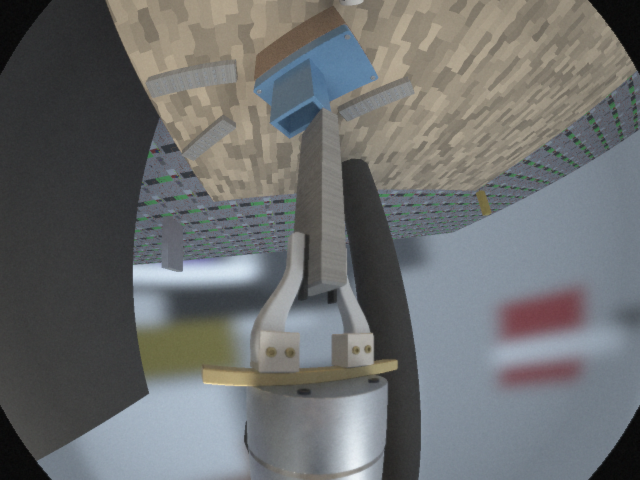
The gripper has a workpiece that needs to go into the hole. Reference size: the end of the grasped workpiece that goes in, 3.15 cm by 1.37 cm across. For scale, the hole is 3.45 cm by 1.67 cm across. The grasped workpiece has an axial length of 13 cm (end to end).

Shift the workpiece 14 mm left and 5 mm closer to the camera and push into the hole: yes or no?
No. Swing the workpiece's tail end 5 degrees right and 7 degrees farther from the camera, pivoting on its tip. Roll it 25 degrees clockwise, as seen from its tail end. Then make that move, and push it straight in.

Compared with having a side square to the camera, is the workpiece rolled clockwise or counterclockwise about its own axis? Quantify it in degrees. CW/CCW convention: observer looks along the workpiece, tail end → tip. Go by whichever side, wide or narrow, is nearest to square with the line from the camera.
Clockwise, 31 degrees

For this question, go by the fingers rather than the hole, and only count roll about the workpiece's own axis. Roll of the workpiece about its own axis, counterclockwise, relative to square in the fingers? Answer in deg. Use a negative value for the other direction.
0

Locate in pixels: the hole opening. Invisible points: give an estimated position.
(300, 119)

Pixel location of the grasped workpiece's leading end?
(319, 123)

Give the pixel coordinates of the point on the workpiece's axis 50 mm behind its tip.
(318, 167)

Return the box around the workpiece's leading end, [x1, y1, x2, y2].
[304, 108, 335, 138]

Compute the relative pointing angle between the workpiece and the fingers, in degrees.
0 degrees

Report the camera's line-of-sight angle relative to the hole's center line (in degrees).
41 degrees

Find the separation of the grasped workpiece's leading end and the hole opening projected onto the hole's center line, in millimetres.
2 mm

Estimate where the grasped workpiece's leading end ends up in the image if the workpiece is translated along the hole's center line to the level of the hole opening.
(319, 122)

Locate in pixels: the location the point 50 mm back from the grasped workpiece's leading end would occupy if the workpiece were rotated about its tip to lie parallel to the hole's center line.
(324, 172)

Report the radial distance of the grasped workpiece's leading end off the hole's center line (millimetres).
15 mm
